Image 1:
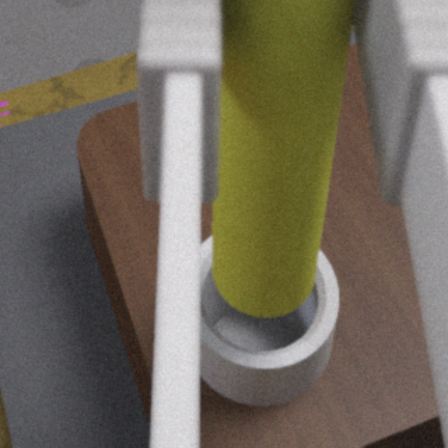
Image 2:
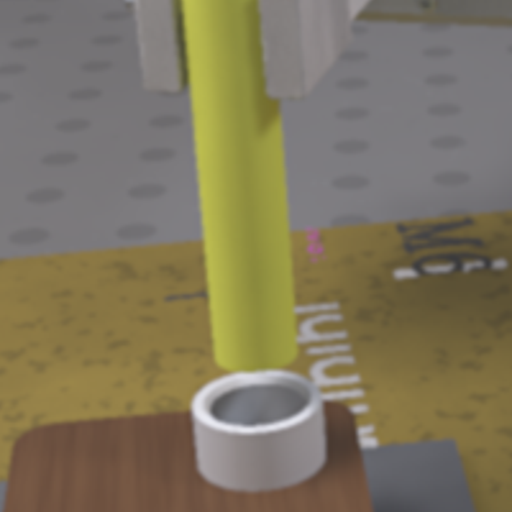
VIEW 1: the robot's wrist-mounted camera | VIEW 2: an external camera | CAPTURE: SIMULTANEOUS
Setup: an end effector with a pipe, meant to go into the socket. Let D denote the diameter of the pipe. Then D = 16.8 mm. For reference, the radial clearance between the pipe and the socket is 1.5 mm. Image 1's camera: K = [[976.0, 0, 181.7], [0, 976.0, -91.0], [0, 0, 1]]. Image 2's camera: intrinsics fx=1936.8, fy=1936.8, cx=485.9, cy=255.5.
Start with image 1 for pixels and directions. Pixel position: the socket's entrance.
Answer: [260, 290]
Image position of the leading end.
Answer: [263, 267]
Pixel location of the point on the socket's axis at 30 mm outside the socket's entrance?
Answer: [269, 187]
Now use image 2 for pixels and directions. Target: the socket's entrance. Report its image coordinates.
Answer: [257, 400]
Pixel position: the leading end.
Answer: [256, 354]
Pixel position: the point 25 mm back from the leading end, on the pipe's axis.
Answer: [247, 241]
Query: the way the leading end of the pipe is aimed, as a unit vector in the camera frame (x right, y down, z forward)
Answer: [0.02, 0.91, 0.41]
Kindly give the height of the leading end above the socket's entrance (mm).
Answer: 10 mm
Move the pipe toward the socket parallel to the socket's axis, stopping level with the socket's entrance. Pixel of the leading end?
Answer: [259, 397]
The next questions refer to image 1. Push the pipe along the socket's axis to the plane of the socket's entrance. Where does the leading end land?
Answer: [261, 298]
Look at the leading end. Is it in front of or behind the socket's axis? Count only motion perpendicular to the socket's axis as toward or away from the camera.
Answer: in front
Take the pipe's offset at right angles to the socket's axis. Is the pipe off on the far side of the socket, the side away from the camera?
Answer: No
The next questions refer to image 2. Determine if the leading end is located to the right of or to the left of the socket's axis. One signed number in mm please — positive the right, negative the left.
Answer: 1
